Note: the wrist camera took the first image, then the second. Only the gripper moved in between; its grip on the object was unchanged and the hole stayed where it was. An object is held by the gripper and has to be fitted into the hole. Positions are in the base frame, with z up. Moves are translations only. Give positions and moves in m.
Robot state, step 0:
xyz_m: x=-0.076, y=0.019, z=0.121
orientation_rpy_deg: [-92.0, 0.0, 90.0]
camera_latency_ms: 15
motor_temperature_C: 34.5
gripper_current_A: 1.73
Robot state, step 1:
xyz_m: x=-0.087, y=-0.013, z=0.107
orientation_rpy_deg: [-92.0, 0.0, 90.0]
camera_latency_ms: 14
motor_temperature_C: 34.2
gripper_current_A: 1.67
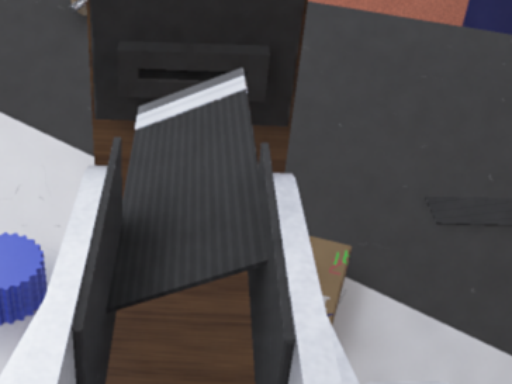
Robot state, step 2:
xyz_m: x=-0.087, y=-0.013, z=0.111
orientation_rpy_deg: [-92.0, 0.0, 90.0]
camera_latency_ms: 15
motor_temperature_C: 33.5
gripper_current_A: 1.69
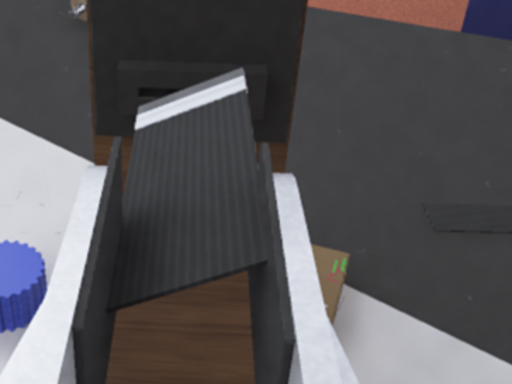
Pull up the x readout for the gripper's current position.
-0.087
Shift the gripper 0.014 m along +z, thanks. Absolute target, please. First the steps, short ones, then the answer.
Now at x=-0.087, y=-0.013, z=0.111
Move by x=0.000, y=0.000, z=0.014
x: -0.087 + 0.000 = -0.087
y: -0.013 + 0.000 = -0.013
z: 0.111 + 0.014 = 0.125
Answer: x=-0.087, y=-0.013, z=0.125
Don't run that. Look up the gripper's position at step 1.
x=-0.087, y=-0.013, z=0.107
